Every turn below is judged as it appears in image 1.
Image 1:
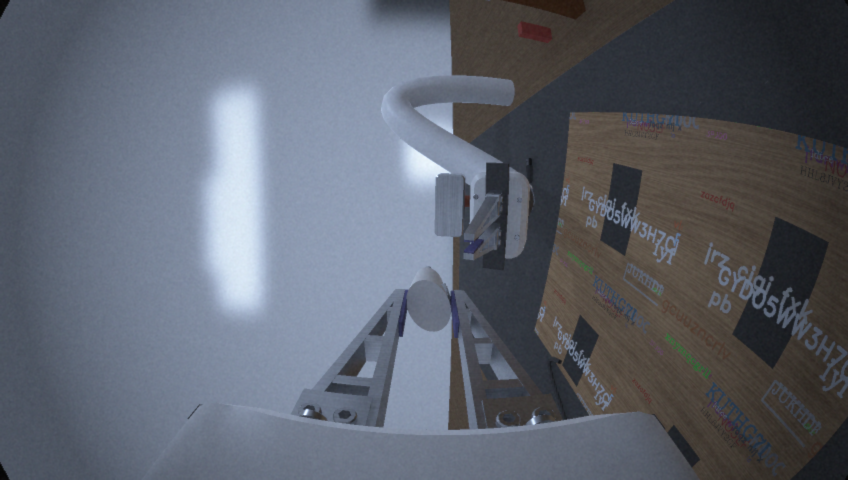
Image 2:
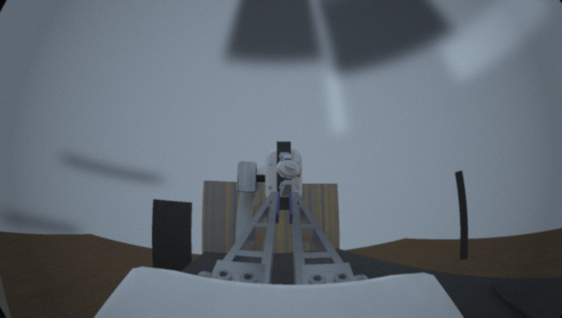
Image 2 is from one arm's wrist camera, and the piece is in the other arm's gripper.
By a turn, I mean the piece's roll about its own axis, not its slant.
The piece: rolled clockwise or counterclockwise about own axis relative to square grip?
counterclockwise

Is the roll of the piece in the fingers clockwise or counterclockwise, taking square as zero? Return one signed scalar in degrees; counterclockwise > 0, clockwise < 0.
19.5
